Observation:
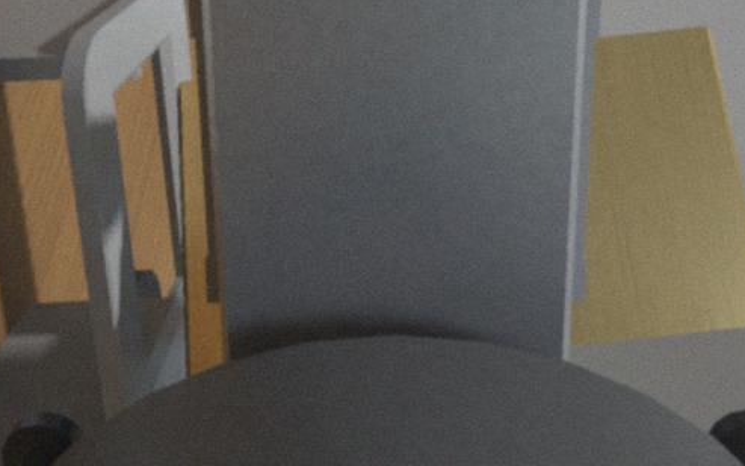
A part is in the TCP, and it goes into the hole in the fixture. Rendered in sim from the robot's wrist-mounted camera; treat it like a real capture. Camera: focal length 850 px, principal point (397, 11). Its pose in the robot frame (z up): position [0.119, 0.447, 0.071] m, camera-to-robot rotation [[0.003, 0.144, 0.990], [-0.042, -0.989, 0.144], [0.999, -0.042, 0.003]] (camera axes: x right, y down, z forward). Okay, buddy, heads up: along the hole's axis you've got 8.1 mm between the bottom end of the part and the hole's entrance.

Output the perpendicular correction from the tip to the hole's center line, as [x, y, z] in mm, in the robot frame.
[8.3, 3.9, 0.0]
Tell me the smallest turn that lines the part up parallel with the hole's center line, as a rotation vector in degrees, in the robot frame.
[4, 0, 0]
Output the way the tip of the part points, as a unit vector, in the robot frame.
[0.00, -0.06, -1.00]
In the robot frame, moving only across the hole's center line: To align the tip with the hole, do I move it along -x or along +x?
+x
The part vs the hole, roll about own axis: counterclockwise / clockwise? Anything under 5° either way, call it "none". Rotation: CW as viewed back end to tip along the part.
clockwise
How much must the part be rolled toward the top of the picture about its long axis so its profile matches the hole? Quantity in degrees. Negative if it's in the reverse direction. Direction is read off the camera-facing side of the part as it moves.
-30
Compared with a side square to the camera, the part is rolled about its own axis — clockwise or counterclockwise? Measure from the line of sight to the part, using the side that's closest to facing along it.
clockwise
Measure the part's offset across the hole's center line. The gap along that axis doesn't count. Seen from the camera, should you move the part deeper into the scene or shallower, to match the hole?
Deeper
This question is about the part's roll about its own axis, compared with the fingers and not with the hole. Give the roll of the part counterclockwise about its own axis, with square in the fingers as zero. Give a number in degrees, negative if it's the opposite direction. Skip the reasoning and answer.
-30
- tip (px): (201, 230)
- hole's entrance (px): (161, 200)
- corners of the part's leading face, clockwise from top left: (176, 89), (213, 114), (223, 359), (185, 380)
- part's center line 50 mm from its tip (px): (546, 193)
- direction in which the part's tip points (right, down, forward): [-0.99, 0.10, -0.01]
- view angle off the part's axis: 77°
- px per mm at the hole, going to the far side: 1.8
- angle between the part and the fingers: 92°
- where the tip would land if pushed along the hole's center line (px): (145, 232)
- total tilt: 4°
